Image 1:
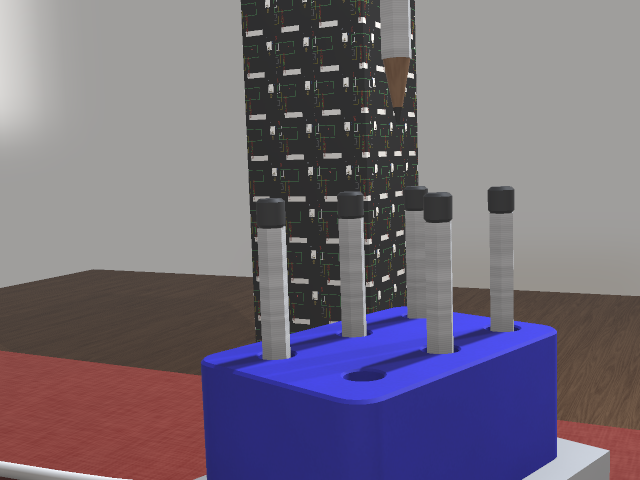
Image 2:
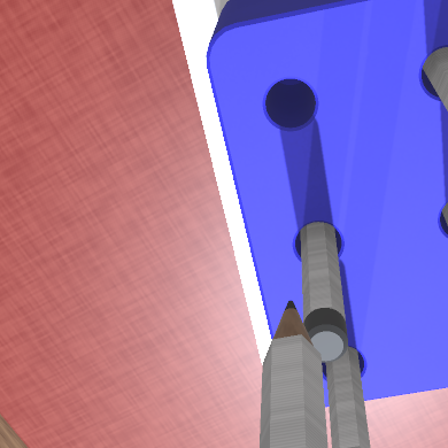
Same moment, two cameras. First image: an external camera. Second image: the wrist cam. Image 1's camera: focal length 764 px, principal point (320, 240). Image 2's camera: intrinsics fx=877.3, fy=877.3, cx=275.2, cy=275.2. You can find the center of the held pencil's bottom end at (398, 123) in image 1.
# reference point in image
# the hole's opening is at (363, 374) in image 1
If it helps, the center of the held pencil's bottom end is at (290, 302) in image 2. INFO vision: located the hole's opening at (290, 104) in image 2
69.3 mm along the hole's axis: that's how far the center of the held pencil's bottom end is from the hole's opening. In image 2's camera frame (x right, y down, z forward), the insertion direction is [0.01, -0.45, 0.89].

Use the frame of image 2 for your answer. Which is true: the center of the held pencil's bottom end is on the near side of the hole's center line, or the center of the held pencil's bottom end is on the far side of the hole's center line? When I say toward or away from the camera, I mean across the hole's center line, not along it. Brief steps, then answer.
Image 2: leading end at (290, 302), hole at (290, 104)
Image 1: leading end at (398, 123), hole at (363, 374)
Let g be the gap along the axis, d the offset away from image 2's camera, and s the offset to the right in image 2
s ≈ -0.3 mm
In image 2 it looks 32.5 mm out along the axis: 0.27 g + 0.96 d = 32.5
In image 1 it looks 69.0 mm out along the axis: 0.96 g + 0.17 d + 0.22 s = 69.0
Solving: g = 69.4 mm, d = 14.3 mm
Answer: Far side

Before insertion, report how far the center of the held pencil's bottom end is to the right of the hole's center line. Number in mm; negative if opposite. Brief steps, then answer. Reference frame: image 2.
Leading end at (290, 302), hole at (290, 104)
Gap along the axis ≈ 69.3 mm
Pushed straight in, it lands at (289, 164)
Its miss has a component of 1.3 px left
Scale that way ≈ 4.28 px/mm
Offset = 1.3 / 4.28 = 0.3 mm
Answer: -0.3

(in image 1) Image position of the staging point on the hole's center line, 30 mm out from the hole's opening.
(360, 268)

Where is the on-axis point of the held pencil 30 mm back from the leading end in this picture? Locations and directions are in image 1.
(395, 13)

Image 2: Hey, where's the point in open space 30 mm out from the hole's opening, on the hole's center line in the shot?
(291, 145)

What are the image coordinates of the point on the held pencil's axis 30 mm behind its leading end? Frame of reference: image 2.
(292, 407)

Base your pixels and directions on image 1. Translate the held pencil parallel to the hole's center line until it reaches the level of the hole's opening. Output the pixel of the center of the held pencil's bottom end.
(403, 365)
